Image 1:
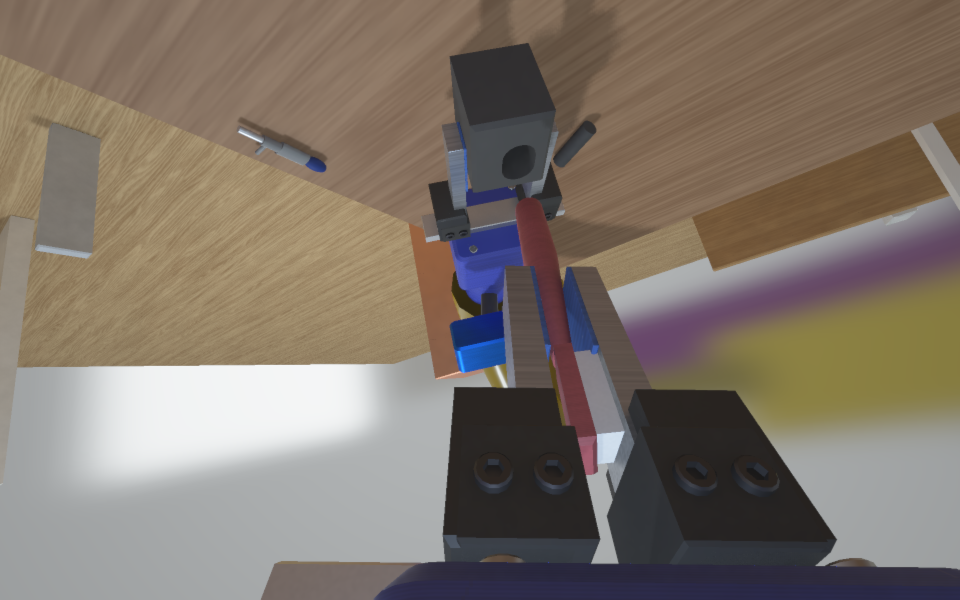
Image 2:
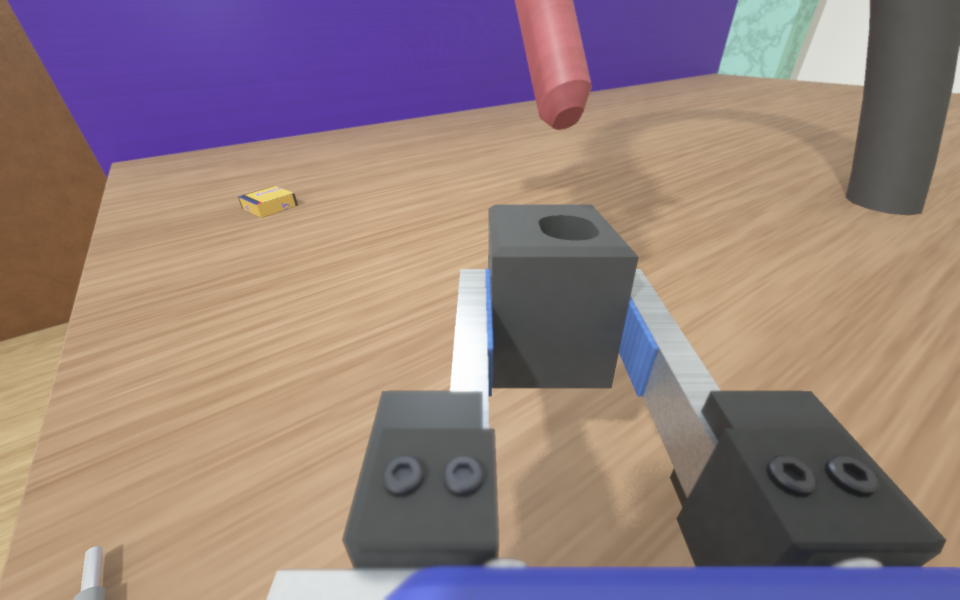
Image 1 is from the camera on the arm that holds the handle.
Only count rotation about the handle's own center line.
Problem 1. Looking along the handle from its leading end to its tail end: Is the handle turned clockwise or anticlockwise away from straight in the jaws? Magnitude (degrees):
11° clockwise
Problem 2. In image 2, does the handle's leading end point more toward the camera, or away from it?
toward
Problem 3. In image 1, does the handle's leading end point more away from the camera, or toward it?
away
